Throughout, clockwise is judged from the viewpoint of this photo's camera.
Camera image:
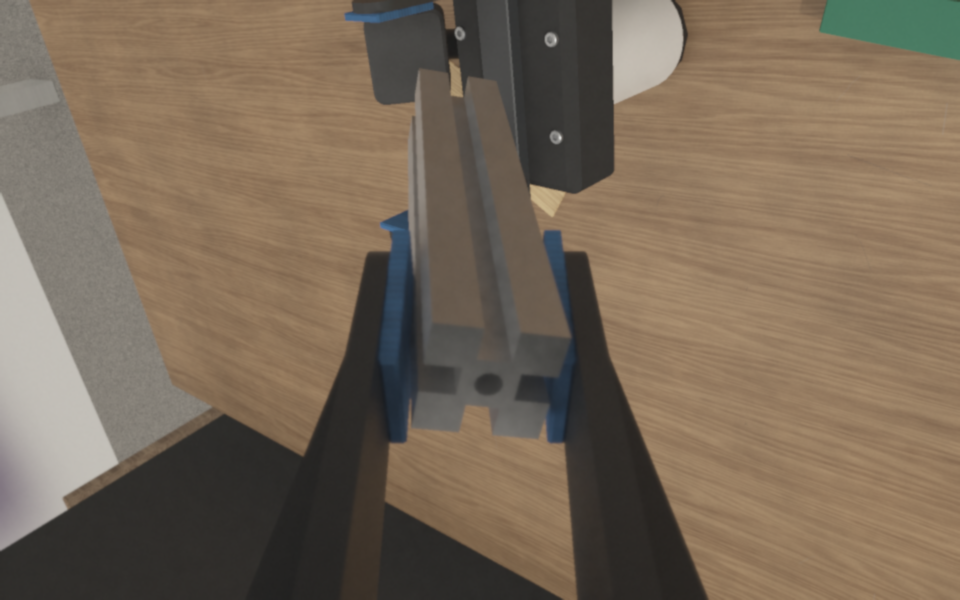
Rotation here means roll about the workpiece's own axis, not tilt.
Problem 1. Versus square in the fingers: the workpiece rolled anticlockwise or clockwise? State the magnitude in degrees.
Clockwise, 11.0 degrees
